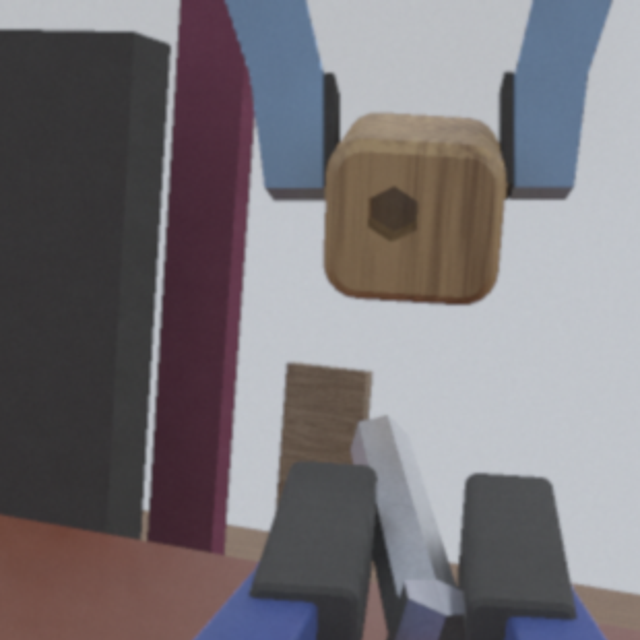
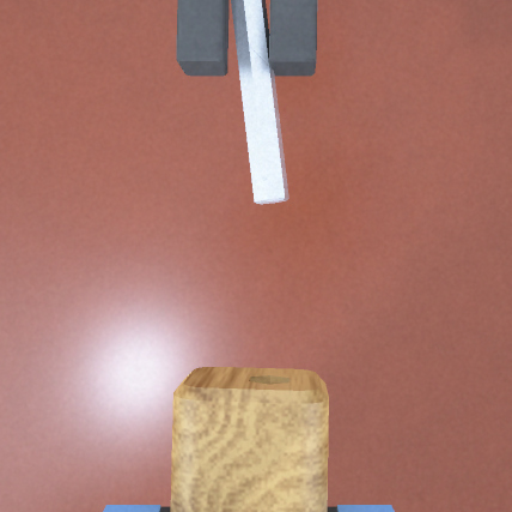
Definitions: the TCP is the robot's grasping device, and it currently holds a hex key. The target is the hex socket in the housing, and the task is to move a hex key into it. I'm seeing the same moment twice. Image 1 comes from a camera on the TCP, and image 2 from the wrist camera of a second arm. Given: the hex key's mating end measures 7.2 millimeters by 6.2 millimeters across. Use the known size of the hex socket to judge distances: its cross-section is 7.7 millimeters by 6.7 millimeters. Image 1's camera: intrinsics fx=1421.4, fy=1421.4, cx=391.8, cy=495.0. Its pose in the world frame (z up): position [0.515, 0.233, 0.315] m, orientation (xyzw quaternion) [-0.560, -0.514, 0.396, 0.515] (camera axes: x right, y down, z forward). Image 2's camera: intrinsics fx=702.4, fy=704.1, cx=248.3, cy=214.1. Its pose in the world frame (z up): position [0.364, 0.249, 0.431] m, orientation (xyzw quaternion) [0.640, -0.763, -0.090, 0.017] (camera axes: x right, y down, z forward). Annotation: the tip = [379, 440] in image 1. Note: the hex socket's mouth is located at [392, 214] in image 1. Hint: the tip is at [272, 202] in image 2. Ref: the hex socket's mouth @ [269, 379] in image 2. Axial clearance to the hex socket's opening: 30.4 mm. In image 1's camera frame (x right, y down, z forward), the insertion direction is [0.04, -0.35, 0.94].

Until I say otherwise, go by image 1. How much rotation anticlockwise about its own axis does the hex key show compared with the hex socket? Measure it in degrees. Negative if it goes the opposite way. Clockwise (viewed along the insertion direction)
-13
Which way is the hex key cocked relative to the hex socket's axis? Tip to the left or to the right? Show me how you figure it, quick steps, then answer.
Tip at [379, 440]
50 mm back along its center line: [427, 625]
If it were straight, that would be at [350, 619]
The difference has a component of 76.2 px to the right
At about 11.32 px/mm, that's 76.2 / 11.32 = 6.7 mm
Its rear end leans asin(6.7 / 50) = 8° that way, so its tip points to the left
Final answer: left
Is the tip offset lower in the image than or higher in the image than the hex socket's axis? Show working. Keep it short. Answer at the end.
Tip at [379, 440], hex socket at [392, 214]
Gap along the axis ≈ 30.4 mm
Pushed straight in, it lands at [390, 373]
Its miss has a component of 158.5 px toward the bottom of the picture
Scale that way ≈ 7.13 px/mm
Offset = 158.5 / 7.13 = 22.2 mm
Final answer: lower
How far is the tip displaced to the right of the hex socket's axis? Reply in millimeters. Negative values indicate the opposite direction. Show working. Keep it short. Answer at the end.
Tip at [379, 440], hex socket at [392, 214]
Gap along the axis ≈ 30.4 mm
Pushed straight in, it lands at [390, 373]
Its miss has a component of 2.9 px to the left
Scale that way ≈ 7.22 px/mm
Offset = 2.9 / 7.22 = 0.4 mm
Final answer: -0.4
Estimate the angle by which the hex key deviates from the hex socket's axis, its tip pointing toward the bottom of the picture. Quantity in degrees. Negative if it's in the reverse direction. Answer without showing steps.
-1
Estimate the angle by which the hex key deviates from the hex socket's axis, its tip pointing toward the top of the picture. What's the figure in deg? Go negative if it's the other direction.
+1
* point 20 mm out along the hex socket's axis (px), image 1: [386, 241]
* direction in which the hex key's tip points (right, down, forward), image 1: [-0.09, -0.36, 0.93]
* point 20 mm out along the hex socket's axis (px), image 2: [272, 256]
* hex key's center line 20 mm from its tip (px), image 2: [260, 102]
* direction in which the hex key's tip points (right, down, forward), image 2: [0.12, 0.99, -0.06]
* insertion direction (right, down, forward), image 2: [-0.02, 1.00, -0.04]
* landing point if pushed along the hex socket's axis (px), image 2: [269, 358]
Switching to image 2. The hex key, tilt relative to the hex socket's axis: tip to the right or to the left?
right
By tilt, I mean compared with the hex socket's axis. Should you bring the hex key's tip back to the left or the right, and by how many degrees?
The left, 8°
